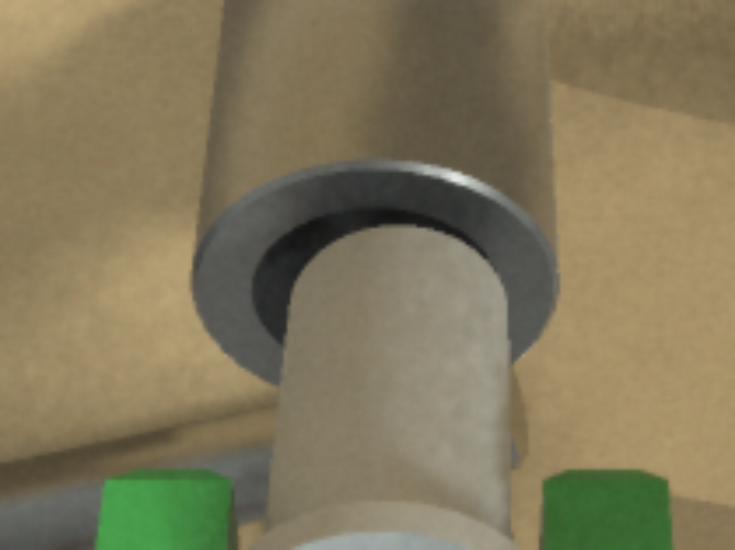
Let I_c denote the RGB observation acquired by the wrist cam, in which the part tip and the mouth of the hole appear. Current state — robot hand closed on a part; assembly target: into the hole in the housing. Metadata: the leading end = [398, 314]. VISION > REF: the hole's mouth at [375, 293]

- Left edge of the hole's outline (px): [251, 291]
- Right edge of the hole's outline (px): [499, 295]
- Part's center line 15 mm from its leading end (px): [390, 500]
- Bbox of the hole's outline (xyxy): [251, 208, 499, 373]
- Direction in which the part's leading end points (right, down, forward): [-0.03, -0.43, 0.90]
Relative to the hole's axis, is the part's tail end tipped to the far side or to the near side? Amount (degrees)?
Near side, 10°
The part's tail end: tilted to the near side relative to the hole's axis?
Yes
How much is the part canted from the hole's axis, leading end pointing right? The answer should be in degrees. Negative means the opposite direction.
1
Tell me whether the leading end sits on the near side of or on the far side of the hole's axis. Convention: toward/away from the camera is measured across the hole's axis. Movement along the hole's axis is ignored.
Near side
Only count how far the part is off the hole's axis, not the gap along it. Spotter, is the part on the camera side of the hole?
Yes
